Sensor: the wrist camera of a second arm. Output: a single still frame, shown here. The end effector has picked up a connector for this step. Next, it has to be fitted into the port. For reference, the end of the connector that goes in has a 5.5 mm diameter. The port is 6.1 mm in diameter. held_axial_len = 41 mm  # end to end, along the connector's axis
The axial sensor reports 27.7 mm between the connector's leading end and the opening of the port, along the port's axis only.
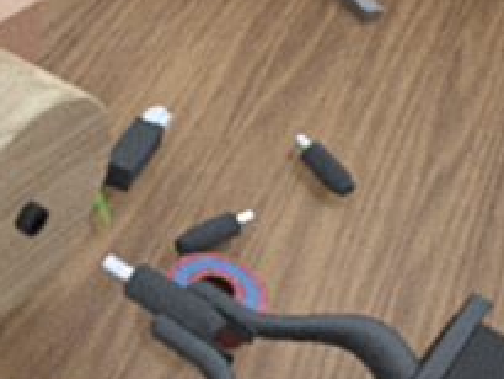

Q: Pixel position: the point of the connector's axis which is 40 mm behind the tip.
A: [215, 330]
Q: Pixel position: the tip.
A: [105, 261]
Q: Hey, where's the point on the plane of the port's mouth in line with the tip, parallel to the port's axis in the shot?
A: [38, 218]
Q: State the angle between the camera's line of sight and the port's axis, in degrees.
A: 65 deg
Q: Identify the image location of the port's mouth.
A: [38, 223]
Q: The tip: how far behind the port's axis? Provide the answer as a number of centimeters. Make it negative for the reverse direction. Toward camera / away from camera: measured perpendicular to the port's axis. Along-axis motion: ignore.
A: -0.15
